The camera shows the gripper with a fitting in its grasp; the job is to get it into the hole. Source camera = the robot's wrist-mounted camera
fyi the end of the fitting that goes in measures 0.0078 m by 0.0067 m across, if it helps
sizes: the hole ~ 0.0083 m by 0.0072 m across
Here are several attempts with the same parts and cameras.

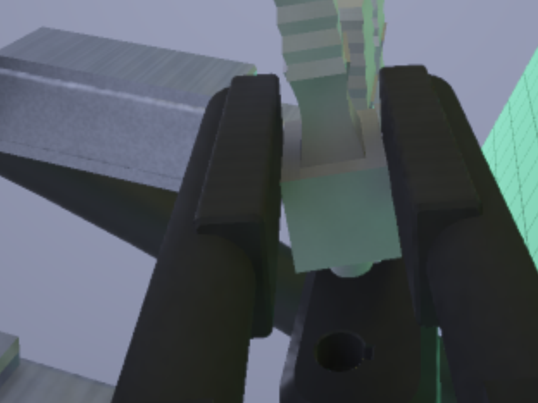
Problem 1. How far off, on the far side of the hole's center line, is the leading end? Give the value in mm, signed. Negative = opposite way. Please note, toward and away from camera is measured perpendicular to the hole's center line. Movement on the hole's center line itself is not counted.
3.9

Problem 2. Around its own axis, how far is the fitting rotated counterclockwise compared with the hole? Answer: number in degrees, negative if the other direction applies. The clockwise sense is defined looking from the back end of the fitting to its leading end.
9.2

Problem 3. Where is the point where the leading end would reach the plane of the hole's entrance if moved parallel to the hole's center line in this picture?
(355, 328)

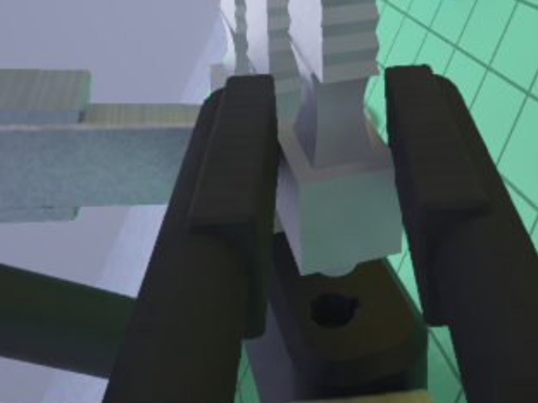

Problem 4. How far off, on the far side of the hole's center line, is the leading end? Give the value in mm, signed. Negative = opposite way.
-2.7

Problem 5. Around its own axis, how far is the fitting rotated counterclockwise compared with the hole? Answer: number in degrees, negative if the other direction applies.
-2.1

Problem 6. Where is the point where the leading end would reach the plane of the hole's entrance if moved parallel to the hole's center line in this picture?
(335, 322)

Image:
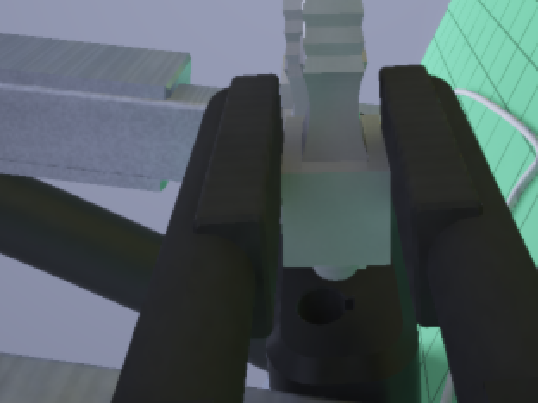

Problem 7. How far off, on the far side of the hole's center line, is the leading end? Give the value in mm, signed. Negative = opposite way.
0.2

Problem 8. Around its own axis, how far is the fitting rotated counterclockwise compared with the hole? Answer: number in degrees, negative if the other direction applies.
0.0

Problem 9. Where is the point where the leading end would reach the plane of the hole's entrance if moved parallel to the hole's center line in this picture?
(337, 302)

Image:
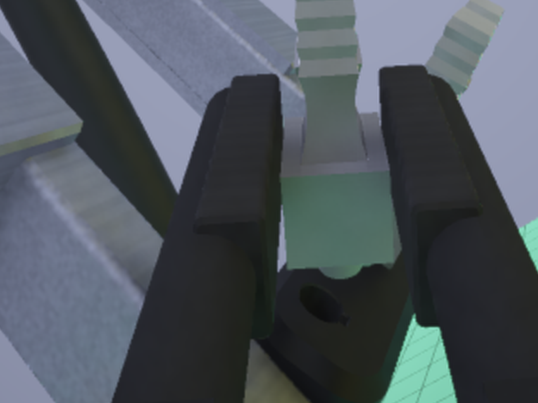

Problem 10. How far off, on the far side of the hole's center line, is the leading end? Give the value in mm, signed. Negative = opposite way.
-2.1

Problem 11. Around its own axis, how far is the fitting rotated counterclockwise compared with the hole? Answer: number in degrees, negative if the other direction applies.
20.9

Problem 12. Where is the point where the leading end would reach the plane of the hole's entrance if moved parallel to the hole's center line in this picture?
(316, 309)

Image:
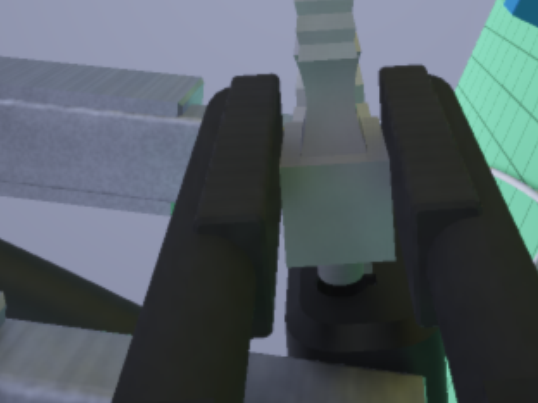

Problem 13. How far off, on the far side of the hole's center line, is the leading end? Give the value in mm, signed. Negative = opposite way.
-0.1

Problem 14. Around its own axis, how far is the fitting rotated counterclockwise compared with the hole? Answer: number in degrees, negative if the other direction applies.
0.0

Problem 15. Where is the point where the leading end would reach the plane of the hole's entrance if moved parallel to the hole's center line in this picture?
(341, 281)

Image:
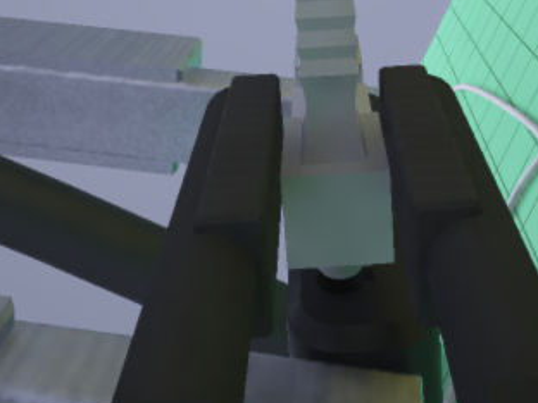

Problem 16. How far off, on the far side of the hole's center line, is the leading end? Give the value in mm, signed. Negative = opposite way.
0.0

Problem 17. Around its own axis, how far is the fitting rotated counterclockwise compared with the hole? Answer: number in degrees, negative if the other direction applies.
0.0

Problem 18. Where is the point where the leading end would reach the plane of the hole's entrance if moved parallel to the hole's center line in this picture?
(341, 275)

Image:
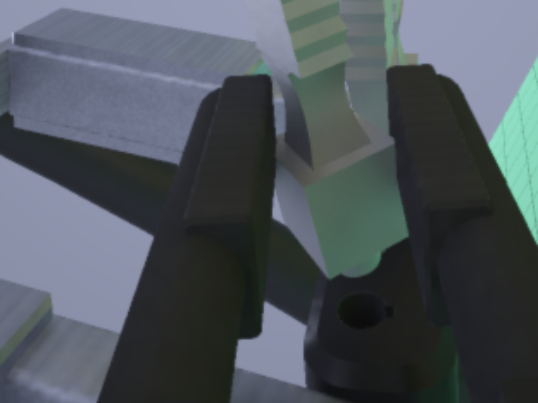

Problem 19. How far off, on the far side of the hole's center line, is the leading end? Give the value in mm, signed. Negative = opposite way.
0.0

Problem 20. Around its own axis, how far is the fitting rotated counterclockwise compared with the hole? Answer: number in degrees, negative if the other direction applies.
33.7

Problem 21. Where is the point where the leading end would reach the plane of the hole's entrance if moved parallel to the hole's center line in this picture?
(361, 308)

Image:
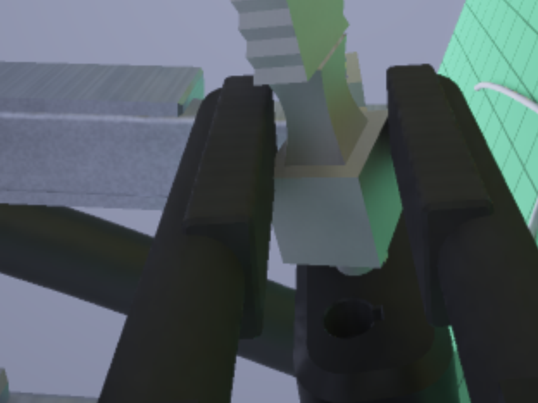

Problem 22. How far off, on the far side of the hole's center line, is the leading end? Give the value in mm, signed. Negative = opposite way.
5.1

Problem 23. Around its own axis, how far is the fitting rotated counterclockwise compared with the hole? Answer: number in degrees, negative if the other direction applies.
-21.2

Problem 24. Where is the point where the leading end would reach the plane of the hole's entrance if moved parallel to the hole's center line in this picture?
(362, 289)
